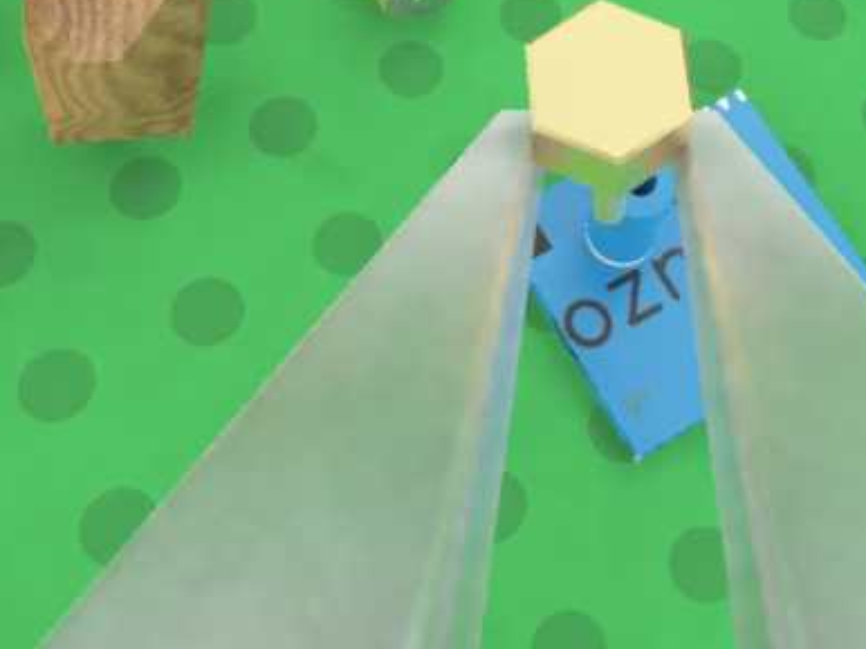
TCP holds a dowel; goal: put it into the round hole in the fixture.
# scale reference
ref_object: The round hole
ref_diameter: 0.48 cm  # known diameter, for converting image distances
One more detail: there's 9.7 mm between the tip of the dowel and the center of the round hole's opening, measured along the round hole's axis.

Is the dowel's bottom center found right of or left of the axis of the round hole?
left

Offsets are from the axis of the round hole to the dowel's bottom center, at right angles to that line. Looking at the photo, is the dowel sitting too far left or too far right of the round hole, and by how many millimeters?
Too far left, 3 mm
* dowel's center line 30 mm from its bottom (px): [609, 113]
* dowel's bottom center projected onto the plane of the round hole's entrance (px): [600, 237]

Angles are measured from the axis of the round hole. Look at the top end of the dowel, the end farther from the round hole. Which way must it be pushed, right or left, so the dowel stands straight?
Right

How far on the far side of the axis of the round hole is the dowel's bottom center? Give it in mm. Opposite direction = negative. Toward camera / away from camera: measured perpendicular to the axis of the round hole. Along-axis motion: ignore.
-10

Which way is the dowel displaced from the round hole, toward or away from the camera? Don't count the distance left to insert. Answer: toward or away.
toward

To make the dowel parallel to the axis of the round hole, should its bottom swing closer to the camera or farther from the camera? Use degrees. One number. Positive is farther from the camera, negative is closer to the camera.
-4.8

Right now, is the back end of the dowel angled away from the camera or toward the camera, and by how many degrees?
Toward the camera, 4.8 degrees
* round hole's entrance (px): [639, 180]
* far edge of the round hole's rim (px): [644, 165]
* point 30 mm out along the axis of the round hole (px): [677, 76]
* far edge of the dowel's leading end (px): [614, 196]
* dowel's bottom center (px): [609, 210]
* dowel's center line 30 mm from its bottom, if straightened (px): [644, 101]
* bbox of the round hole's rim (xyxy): [622, 164, 657, 196]
